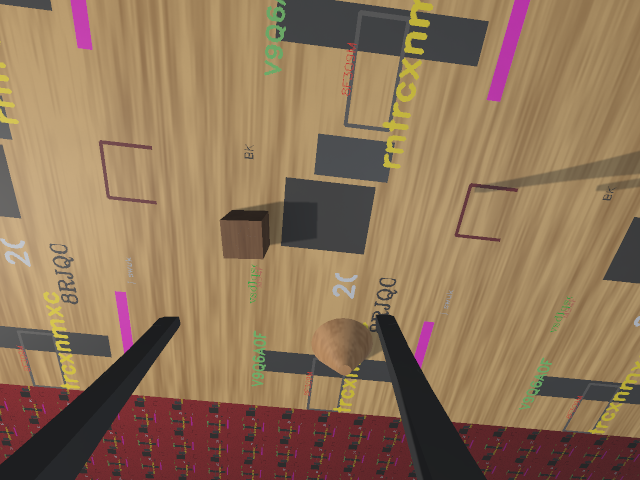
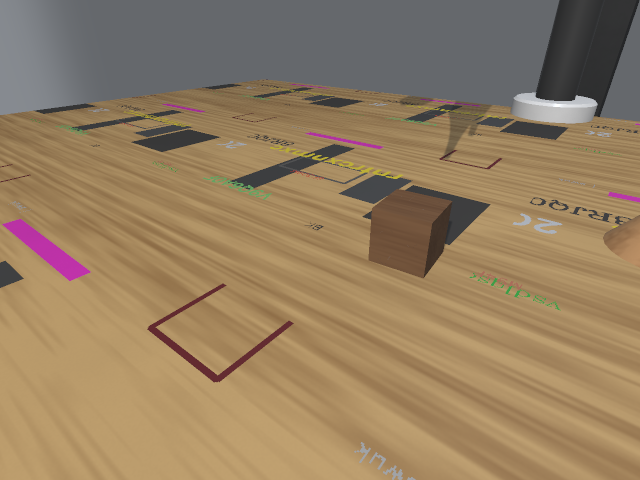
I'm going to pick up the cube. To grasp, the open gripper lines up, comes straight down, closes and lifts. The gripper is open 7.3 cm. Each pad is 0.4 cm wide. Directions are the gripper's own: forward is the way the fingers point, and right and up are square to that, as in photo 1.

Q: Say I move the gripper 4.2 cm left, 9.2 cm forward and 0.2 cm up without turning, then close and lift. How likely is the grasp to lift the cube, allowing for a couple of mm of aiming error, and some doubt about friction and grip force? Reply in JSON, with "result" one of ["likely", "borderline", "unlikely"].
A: {"result": "borderline"}

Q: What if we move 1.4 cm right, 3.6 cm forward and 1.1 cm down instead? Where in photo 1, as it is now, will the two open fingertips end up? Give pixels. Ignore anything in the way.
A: [243, 294] and [388, 293]

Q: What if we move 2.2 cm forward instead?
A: [202, 290] and [366, 289]

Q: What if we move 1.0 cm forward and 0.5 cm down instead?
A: [193, 315] and [370, 313]

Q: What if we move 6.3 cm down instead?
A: [205, 438] and [367, 437]
